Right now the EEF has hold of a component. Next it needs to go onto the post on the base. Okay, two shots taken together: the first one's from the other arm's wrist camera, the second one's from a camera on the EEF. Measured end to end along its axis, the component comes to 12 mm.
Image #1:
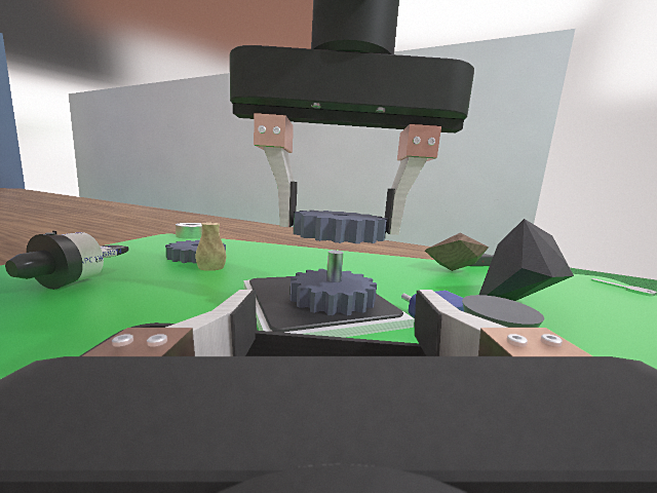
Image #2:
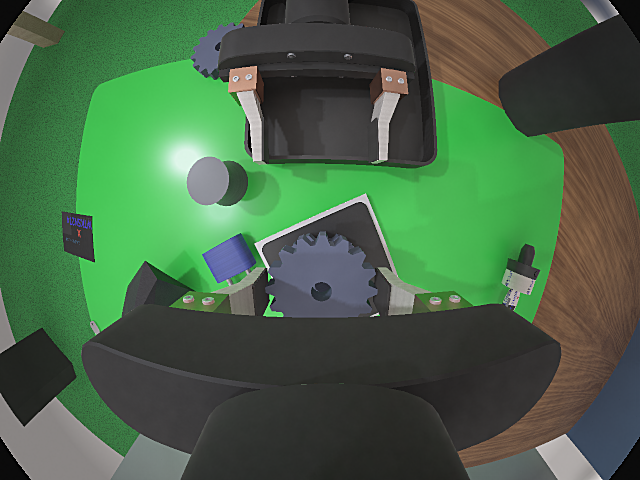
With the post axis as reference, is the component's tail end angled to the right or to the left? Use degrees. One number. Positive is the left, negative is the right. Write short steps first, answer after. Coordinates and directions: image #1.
Leading end at [338, 234]
10 mm back along its center line: [340, 218]
If it were straight, that would be at [340, 218]
The difference has a component of 0.0 px to the right
At about 1.62 px/mm, that's 0.0 / 1.62 = 0.0 mm
Its tail end leans asin(0.0 / 10) = 0° that way
Answer: 0

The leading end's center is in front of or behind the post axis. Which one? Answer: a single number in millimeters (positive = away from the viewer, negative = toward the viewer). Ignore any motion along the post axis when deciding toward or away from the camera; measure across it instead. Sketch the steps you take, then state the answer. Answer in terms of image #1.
Image #1: leading end at [338, 234], post at [335, 251]
Image #2: leading end at [321, 283], post at [323, 284]
Let g be the gap along the axis, d the offset away from image #1's camera, and s the offset to the right in image #1
s ≈ 1.2 mm
In image #1 it looks 10.7 mm out along the axis: 0.98 g + 0.21 d = 10.7
In image #2 it looks -1.1 mm out along the axis: 0.36 g + 0.93 d - 0.04 s = -1.1
Solving: g = 12.2 mm, d = -5.8 mm
Answer: -5.8
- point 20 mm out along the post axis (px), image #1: [338, 221]
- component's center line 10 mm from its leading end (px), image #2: [321, 290]
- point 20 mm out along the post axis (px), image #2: [323, 298]
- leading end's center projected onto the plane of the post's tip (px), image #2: [321, 275]
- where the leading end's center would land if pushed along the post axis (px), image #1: [337, 253]

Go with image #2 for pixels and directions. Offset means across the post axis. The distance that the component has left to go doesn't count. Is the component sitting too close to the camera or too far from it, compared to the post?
Too close
